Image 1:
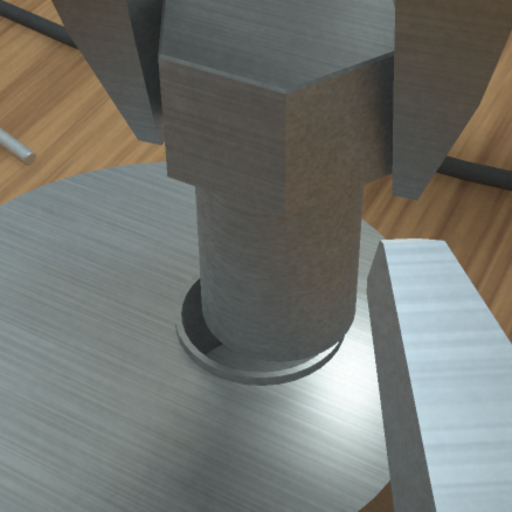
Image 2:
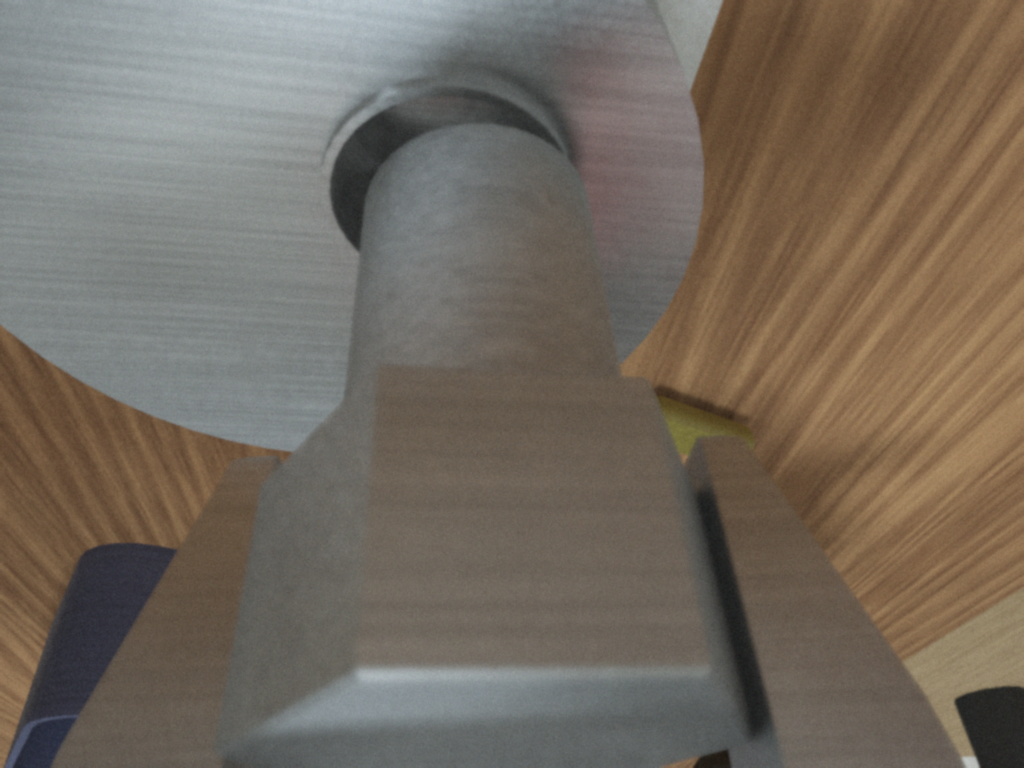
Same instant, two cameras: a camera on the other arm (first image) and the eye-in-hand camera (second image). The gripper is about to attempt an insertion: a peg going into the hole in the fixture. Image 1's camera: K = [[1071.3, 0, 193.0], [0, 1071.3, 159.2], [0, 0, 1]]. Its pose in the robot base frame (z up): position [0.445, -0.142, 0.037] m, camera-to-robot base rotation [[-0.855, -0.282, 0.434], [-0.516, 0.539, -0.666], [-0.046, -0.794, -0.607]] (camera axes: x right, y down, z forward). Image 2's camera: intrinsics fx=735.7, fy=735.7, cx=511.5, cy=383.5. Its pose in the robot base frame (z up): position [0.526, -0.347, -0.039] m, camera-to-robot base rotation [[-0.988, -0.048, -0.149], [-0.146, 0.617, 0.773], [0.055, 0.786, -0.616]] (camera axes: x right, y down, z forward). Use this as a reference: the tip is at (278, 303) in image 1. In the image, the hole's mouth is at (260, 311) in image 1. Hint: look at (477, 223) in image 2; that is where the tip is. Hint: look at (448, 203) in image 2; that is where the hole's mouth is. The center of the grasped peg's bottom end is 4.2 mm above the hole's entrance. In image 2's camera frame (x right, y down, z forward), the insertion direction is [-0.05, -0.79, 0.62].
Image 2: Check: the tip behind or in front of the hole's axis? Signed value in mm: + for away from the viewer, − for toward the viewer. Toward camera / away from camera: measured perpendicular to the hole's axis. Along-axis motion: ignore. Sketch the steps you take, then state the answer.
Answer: Image 2: tip at (477, 223), hole at (448, 203)
Image 1: tip at (278, 303), hole at (260, 311)
Let g be the gap along the axis, d the offset away from image 2's camera, and s the offset to the right in image 2
s ≈ 4.1 mm
In image 2 it looks 2.7 mm out along the axis: 0.62 g + 0.79 d - 0.02 s = 2.7
In image 1 it looks 1.6 mm out along the axis: 0.7 g - 0.66 d - 0.27 s = 1.6
Solving: g = 4.1 mm, d = 0.3 mm
Answer: 0.3
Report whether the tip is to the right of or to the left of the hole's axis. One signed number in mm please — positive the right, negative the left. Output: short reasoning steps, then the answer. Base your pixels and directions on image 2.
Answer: Tip at (477, 223), hole at (448, 203)
Gap along the axis ≈ 4.2 mm
Pushed straight in, it lands at (477, 204)
Its miss has a component of 28.8 px to the right
Scale that way ≈ 6.99 px/mm
Offset = 28.8 / 6.99 = 4.1 mm
Answer: 4.1
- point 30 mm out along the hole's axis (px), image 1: (259, 201)
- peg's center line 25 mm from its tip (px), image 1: (278, 210)
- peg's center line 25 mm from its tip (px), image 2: (483, 360)
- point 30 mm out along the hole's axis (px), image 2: (448, 364)
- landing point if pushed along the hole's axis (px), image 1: (278, 317)
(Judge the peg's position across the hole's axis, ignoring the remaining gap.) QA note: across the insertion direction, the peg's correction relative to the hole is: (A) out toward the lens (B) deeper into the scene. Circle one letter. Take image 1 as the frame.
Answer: B
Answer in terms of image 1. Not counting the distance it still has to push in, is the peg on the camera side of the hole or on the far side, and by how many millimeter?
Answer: On the camera side, 1.8 mm.
